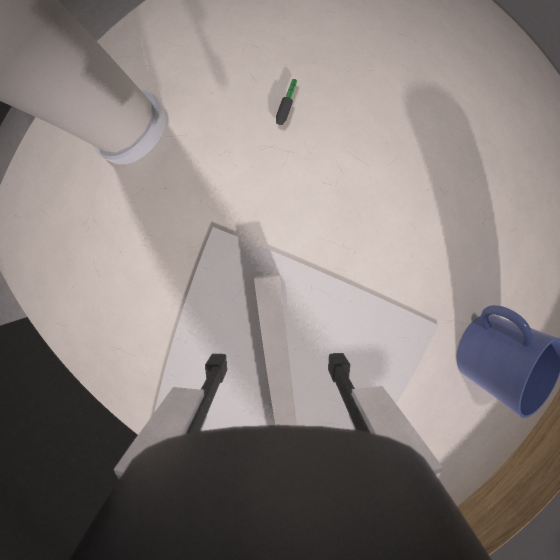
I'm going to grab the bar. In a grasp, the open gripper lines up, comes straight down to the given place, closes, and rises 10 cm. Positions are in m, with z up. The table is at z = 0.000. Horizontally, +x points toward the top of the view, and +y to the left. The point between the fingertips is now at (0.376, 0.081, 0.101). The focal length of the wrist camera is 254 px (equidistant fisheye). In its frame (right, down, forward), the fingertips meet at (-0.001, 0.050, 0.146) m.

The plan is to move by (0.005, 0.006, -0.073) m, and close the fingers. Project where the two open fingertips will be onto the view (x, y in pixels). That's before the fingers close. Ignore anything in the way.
(235, 322) and (305, 322)

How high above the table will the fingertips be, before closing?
0.028 m

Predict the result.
The fingers miss it, and close on air.

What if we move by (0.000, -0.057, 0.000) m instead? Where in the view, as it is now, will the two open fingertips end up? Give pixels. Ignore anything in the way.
(321, 362) and (410, 355)

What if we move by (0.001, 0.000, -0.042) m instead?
(237, 338) and (317, 338)

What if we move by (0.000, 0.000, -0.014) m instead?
(231, 353) and (324, 353)

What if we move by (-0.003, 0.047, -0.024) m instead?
(171, 348) and (253, 351)

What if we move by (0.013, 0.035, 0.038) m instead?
(142, 365) and (267, 374)

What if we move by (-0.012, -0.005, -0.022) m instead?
(240, 365) and (328, 364)

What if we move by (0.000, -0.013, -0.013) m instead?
(250, 354) and (344, 353)
